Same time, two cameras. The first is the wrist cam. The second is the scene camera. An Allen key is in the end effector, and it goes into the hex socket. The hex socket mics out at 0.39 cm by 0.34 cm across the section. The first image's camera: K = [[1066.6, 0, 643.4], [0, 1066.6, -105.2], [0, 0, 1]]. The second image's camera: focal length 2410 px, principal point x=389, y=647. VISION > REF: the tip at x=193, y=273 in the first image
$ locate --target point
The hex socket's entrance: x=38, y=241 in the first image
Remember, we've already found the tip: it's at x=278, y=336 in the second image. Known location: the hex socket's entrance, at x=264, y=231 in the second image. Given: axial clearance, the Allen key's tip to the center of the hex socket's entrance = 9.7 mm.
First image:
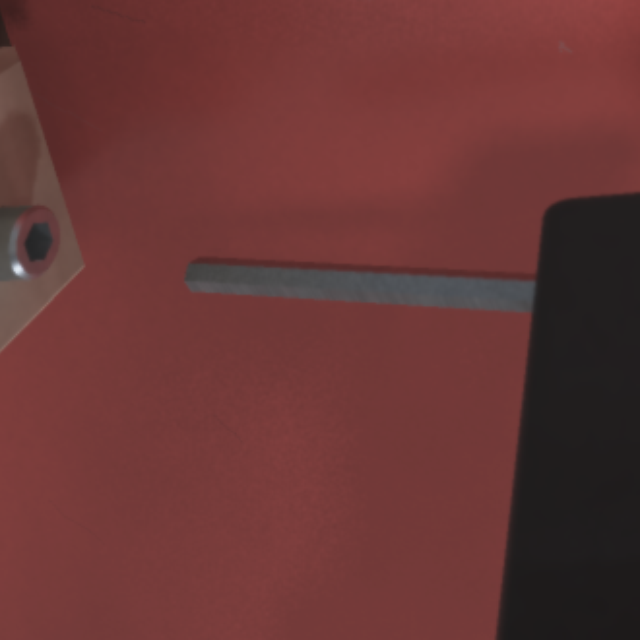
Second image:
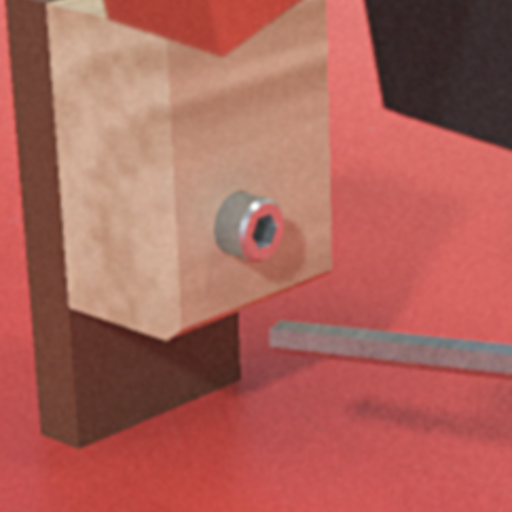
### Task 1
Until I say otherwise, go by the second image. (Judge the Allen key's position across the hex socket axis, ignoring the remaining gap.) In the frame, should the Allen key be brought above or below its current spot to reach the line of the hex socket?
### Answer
Above

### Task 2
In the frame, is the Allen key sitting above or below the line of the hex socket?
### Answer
Below

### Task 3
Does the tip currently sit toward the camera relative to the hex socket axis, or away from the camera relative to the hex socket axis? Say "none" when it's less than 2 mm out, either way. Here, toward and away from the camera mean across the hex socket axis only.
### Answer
Toward

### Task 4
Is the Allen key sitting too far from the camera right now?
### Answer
No

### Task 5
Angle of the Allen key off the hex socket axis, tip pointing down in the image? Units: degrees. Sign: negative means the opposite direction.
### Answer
8.7

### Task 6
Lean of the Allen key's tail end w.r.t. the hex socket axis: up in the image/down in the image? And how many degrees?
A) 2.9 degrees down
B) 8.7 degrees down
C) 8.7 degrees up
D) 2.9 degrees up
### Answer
C

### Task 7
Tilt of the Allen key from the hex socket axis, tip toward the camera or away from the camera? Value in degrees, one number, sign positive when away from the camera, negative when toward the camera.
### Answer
3.8

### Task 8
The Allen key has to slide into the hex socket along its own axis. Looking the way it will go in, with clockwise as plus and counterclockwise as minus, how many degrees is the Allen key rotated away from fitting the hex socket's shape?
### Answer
-17.0°

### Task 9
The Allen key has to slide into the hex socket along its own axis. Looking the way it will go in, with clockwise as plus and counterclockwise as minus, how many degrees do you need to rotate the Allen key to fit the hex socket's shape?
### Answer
+17.0°
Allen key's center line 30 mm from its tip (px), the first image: x=468, y=289
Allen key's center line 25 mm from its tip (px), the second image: x=475, y=358
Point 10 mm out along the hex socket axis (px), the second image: x=337, y=252
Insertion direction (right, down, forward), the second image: [-0.76, -0.31, 0.57]
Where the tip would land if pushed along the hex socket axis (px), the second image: x=208, y=313
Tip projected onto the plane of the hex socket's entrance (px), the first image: x=104, y=278

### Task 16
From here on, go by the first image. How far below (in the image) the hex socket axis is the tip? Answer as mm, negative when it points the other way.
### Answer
3.6

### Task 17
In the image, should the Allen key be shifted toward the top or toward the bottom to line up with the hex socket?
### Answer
Toward the top

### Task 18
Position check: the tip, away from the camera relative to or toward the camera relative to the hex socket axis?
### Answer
Away
